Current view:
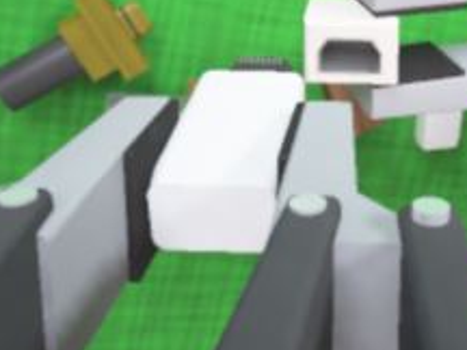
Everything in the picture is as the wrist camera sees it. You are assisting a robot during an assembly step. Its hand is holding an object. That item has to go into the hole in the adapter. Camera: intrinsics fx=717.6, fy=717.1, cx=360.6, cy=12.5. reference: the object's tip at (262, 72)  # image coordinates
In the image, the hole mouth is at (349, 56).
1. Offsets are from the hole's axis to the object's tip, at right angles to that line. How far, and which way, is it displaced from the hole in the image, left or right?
19.4 mm left

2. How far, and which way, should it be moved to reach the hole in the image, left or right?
19.4 mm right

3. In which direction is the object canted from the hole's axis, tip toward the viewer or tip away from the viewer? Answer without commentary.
Toward

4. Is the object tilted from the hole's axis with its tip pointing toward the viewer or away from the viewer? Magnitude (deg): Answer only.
Toward, 2°

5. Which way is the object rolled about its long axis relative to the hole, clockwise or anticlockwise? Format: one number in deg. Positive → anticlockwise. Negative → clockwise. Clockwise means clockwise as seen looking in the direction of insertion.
0

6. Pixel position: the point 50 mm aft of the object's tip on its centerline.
(218, 202)

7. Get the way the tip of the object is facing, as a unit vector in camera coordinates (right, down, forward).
[0.02, -0.36, 0.93]

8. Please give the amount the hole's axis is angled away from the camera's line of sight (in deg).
23°

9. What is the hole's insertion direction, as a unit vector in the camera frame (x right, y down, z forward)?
[0.02, -0.33, 0.94]

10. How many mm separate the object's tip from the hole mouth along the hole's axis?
10.6 mm

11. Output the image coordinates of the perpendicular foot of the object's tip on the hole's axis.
(347, 73)

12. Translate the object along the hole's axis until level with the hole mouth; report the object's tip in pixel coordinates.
(269, 54)
